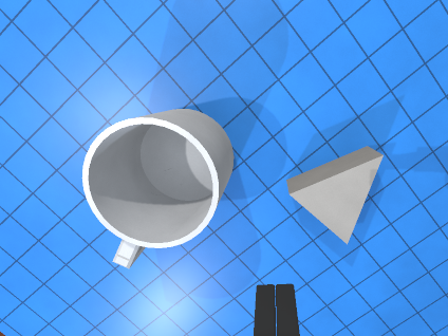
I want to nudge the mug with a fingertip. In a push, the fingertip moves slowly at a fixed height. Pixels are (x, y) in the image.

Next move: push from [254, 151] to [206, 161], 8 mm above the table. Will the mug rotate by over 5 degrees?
No
